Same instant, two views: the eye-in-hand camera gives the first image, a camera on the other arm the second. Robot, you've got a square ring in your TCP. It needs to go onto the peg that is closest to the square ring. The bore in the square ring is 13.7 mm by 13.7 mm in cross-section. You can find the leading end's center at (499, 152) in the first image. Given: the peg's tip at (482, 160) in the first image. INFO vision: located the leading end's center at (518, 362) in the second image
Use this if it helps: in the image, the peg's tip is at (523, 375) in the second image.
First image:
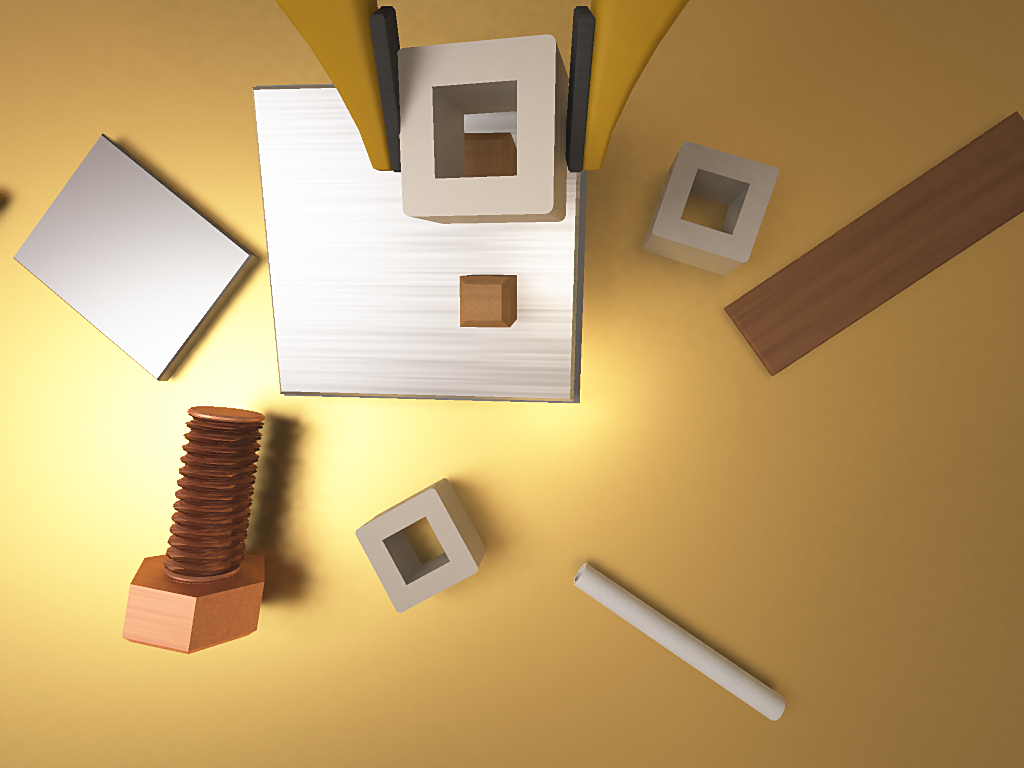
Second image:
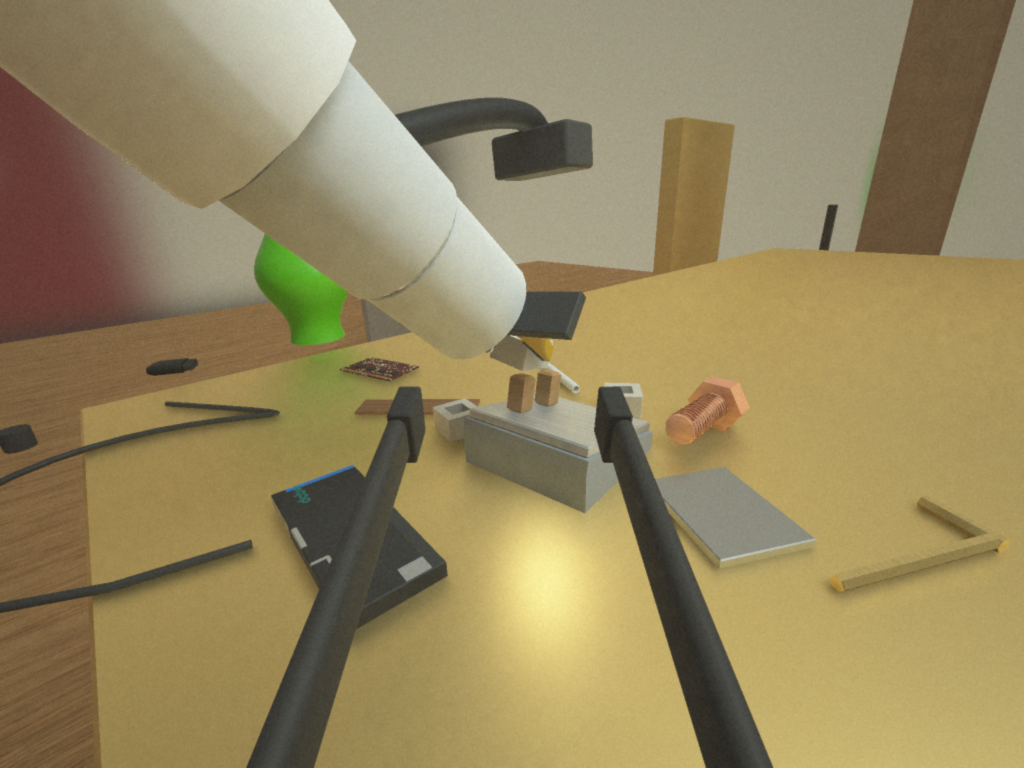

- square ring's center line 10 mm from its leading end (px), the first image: (485, 140)
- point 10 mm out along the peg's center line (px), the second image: (525, 358)
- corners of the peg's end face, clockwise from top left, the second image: (514, 374), (521, 373), (532, 375), (524, 376)
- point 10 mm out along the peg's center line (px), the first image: (475, 149)
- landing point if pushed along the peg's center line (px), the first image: (503, 159)
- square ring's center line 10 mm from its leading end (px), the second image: (522, 346)
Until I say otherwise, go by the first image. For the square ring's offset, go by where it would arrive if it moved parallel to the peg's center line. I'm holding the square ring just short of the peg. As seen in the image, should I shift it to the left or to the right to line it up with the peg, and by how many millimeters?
To the left, 4 mm
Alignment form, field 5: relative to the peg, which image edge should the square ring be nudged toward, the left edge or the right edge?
Left edge
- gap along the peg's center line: 7 mm
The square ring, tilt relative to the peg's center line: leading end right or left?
right
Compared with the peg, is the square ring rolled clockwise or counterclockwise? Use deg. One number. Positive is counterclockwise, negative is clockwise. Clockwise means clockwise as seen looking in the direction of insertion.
0
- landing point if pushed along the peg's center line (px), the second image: (517, 373)
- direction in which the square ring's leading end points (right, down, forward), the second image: [-0.21, 0.94, 0.28]
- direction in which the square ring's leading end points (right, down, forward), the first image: [0.22, -0.21, 0.95]
